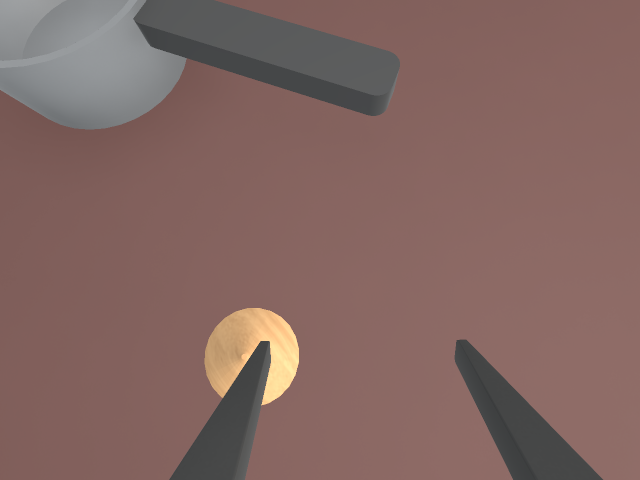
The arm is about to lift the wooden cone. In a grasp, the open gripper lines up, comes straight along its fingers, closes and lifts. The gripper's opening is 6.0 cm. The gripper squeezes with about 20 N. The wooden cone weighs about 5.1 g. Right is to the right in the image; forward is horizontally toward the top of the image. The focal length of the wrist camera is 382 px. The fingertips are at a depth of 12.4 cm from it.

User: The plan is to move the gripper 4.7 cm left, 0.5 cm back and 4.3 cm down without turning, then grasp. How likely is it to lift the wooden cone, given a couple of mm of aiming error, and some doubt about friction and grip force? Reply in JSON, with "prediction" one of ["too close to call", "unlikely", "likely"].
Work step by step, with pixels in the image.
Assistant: Open fingertips: (177, 361) and (315, 360)
Their height above the table: 1.1 cm
Way in: clear.
The fingers overlap it by 0.4 cm from their tips.
They meet a corner or a slope.
That's too steep for friction to hold.
Answer: {"prediction": "unlikely"}

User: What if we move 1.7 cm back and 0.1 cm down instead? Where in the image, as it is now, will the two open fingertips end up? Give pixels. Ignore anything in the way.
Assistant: (268, 405) and (459, 404)

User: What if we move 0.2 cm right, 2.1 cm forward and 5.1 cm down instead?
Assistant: (293, 303) and (421, 302)

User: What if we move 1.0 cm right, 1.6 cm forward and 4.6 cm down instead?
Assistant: (310, 312) and (443, 311)

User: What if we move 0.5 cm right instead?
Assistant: (287, 350) and (472, 349)
